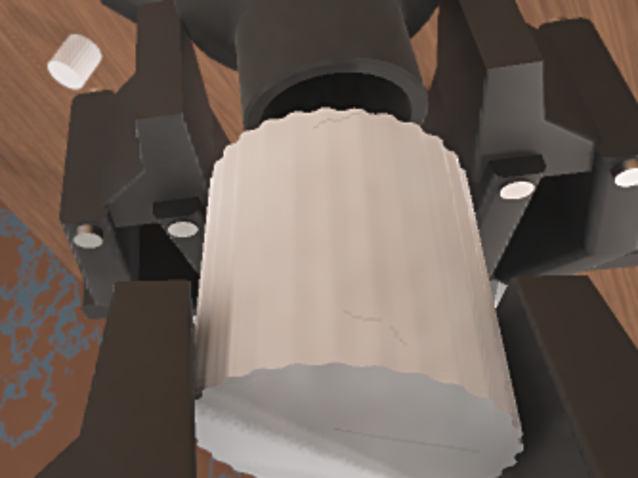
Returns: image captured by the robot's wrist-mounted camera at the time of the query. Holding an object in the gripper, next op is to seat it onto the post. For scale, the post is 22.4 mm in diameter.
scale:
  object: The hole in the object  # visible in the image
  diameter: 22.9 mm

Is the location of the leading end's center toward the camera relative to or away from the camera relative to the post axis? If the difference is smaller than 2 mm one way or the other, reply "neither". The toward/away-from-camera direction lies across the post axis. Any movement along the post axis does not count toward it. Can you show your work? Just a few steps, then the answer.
Leading end at [334, 194], post at [334, 121]
Gap along the axis ≈ 11.6 mm
Pushed straight on, it lands at [319, 110]
Its miss has a component of 12.8 px toward the camera
Scale that way ≈ 4.92 px/mm
Offset = 12.8 / 4.92 = 2.6 mm
So: Toward
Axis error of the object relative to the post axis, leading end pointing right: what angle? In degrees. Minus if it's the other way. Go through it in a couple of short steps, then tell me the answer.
Leading end at [334, 194]
20 mm back along its center line: [343, 374]
If it were straight, that would be at [369, 384]
The difference has a component of 23.0 px left
At about 11.24 px/mm, that's 23.0 / 11.24 = 2.0 mm
Its rear end leans asin(2.0 / 20) = 6° that way, so its leading end points right
So: 6
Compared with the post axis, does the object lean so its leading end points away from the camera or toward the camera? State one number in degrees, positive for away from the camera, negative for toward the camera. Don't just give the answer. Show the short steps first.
If it were straight, the object would be seen about 59° from end-on
It's seen about 52° from end-on
Its rear end leans 59 - 52 = 7° toward the camera, so its leading end points away from the camera
So: 7
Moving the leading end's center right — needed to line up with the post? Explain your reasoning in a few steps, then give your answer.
Leading end at [334, 194], post at [334, 121]
Gap along the axis ≈ 11.6 mm
Pushed straight on, it lands at [319, 110]
Its miss has a component of 13.5 px left
Scale that way ≈ 8.39 px/mm
Offset = 13.5 / 8.39 = 1.6 mm
So: Yes
